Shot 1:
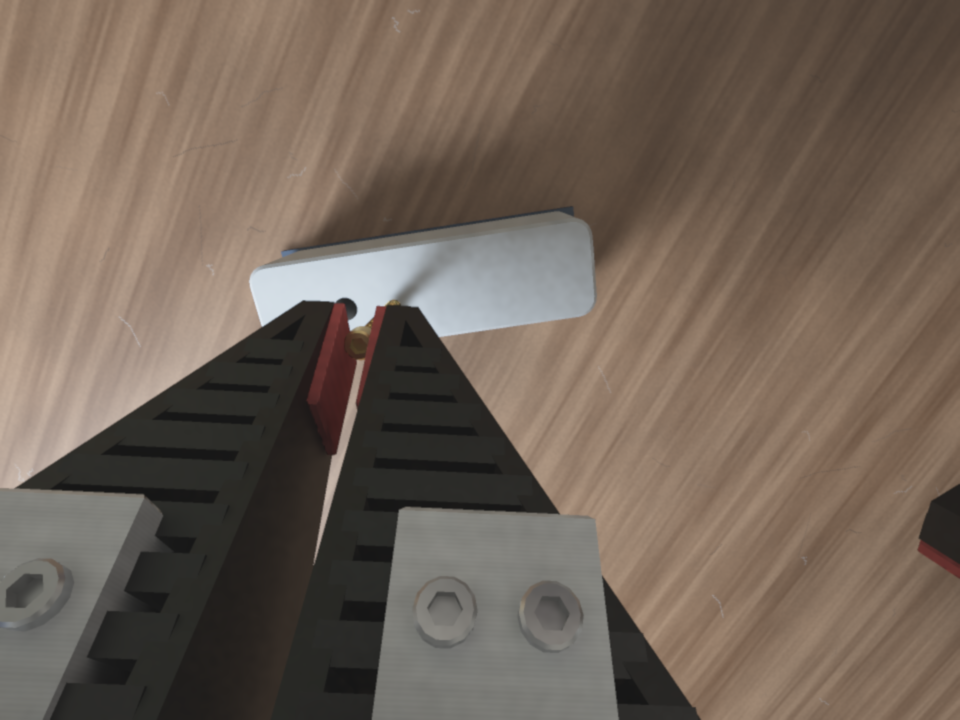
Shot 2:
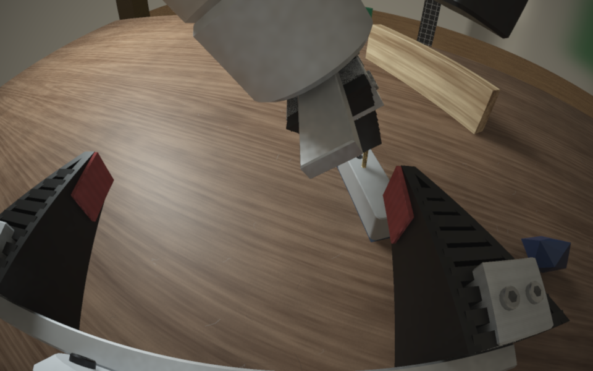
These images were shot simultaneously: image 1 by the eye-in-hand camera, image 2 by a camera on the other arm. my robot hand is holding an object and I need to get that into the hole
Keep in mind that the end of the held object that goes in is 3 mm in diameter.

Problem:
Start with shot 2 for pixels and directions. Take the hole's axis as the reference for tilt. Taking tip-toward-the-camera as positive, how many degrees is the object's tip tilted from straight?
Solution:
3 degrees
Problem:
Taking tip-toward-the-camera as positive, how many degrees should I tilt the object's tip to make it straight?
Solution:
-3 degrees
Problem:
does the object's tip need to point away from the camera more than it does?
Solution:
yes
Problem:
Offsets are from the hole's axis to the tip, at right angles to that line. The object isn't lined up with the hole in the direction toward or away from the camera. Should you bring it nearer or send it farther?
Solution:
Farther
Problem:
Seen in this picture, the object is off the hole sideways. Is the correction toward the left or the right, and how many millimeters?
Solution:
Toward the left, 4 mm
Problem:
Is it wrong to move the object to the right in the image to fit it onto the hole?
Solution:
Yes
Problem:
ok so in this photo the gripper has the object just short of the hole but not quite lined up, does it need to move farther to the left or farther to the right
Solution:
farther to the left
